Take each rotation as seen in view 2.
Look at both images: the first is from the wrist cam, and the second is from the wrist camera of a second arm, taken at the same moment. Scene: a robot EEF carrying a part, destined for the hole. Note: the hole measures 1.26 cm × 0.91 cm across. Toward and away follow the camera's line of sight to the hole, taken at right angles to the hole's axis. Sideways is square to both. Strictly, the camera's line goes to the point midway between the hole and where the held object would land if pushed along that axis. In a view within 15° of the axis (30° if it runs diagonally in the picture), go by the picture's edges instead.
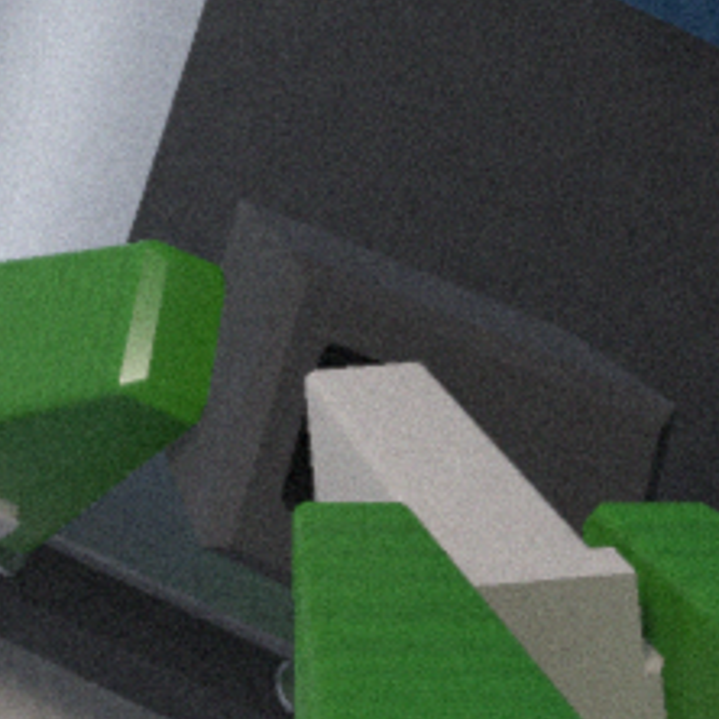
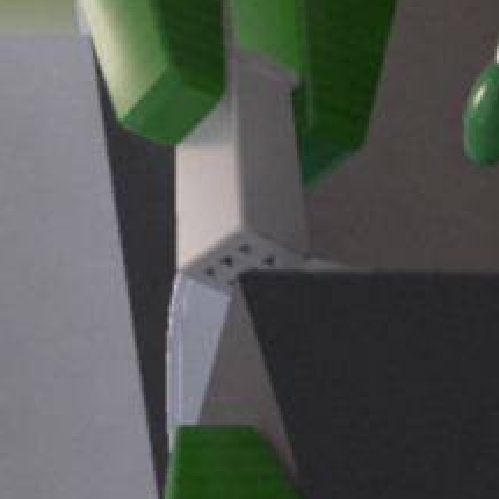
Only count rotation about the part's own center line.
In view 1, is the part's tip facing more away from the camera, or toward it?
Away
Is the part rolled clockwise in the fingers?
Yes
